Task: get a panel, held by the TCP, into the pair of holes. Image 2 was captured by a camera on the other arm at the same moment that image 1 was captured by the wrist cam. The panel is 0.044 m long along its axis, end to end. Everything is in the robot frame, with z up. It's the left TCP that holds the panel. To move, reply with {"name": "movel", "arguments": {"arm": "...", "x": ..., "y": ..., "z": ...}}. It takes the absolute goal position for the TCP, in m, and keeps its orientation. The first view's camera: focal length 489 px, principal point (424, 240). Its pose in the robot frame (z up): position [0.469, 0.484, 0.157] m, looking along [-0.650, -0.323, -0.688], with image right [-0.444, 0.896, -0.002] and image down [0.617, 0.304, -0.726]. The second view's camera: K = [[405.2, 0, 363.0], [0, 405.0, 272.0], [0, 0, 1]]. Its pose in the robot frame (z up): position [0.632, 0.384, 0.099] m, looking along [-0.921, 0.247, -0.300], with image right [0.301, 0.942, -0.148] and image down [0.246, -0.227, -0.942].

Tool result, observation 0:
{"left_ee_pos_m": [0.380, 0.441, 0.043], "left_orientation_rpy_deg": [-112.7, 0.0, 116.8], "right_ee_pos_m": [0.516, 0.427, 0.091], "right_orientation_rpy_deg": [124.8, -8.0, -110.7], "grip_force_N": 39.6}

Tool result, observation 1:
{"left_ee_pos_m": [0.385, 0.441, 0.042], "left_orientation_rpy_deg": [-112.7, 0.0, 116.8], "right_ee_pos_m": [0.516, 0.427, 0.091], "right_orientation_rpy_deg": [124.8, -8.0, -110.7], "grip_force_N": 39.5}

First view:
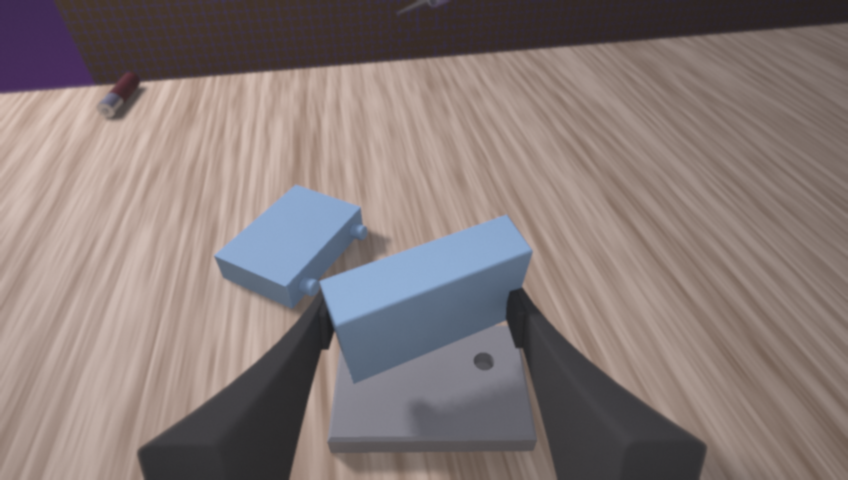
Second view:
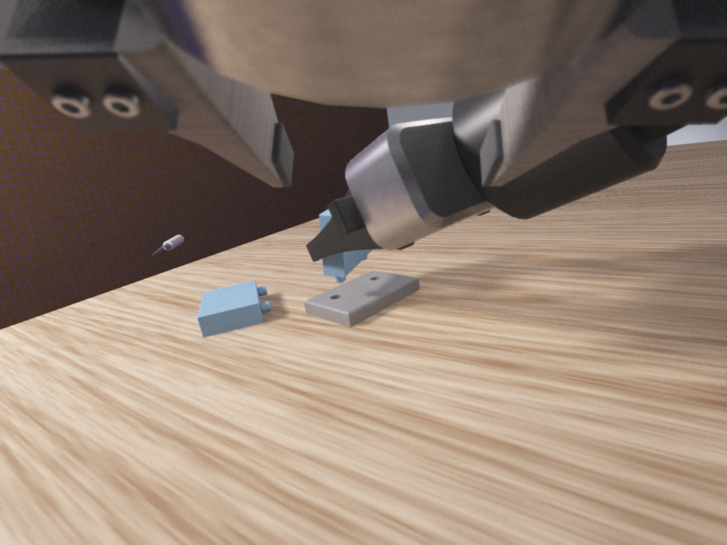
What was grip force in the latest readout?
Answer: 39.5 N

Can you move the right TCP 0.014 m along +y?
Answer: {"name": "movel", "arguments": {"arm": "right", "x": 0.516, "y": 0.441, "z": 0.091}}

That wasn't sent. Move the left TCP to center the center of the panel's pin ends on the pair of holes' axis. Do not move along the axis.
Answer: {"name": "movel", "arguments": {"arm": "left", "x": 0.384, "y": 0.442, "z": 0.042}}
